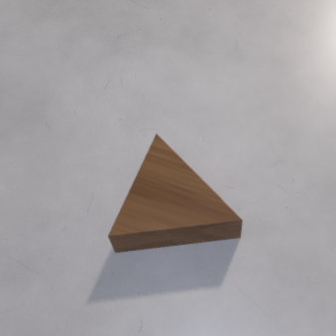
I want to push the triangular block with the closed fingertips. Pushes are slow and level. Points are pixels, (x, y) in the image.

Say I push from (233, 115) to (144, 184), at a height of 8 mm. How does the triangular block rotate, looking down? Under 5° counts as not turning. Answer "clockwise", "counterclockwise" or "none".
counterclockwise
